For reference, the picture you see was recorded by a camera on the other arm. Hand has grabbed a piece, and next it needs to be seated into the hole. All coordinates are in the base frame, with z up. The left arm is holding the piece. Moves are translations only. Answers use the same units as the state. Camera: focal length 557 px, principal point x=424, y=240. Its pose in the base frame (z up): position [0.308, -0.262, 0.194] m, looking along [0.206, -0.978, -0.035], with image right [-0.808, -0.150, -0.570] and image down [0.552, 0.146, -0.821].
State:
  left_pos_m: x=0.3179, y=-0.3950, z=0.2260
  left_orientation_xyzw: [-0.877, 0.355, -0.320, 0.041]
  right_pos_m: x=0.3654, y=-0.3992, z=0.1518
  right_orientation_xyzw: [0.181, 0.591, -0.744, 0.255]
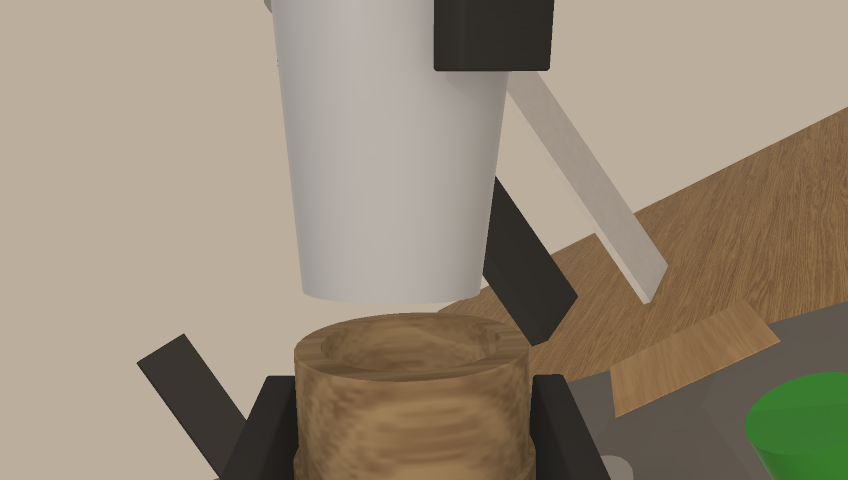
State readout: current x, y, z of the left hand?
x=0.3179, y=-0.3950, z=0.2260
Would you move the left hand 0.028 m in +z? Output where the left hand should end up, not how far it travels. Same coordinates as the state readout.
x=0.3179, y=-0.3950, z=0.2540
